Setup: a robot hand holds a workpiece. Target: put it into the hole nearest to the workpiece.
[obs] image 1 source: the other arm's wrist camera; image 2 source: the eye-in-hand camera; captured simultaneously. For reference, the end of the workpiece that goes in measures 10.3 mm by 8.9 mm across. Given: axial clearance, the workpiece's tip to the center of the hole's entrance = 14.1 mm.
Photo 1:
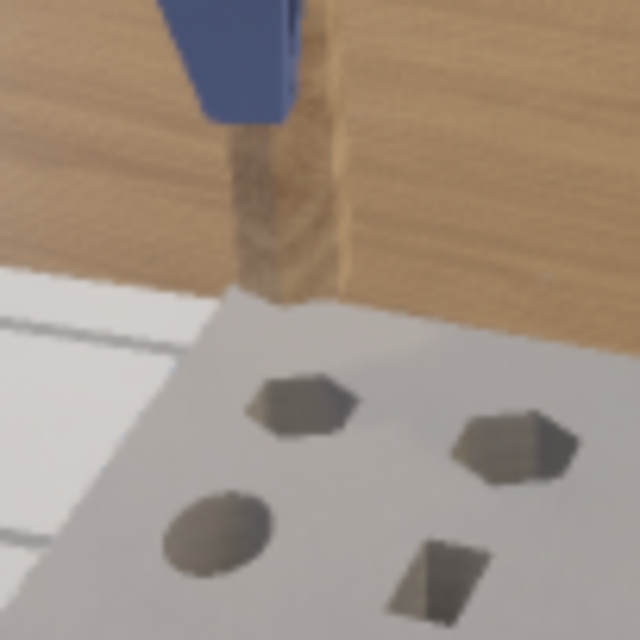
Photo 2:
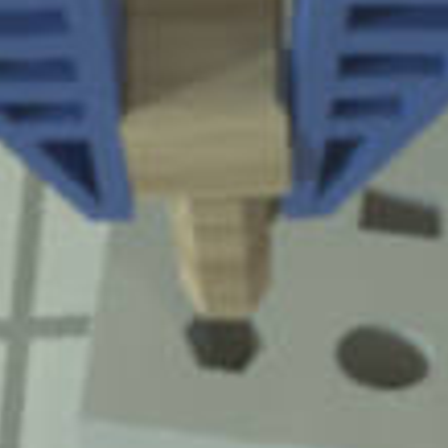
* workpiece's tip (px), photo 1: (295,277)
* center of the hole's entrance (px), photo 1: (302,406)
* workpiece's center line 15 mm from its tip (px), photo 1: (287,126)
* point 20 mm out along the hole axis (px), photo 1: (294,220)
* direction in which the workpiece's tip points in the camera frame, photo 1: [0.12, 0.84, 0.53]
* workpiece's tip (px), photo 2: (227,282)
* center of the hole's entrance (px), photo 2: (225,336)
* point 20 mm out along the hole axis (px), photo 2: (227,256)
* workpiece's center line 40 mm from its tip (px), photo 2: (206,79)
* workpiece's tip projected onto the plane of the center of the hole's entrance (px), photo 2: (226,337)
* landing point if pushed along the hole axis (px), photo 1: (301,406)
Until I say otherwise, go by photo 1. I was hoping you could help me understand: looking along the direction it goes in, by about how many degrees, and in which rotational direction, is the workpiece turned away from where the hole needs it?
8° counterclockwise
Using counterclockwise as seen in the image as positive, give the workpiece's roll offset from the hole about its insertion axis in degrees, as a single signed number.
8
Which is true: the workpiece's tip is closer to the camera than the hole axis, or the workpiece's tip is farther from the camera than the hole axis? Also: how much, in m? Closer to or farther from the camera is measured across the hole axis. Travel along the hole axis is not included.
closer, 0.0001 m
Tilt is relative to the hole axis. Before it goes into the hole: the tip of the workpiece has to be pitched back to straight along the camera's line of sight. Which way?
Away from the lens
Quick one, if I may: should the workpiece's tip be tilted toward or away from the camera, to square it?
Away
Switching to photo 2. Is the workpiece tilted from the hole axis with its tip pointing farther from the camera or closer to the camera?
farther
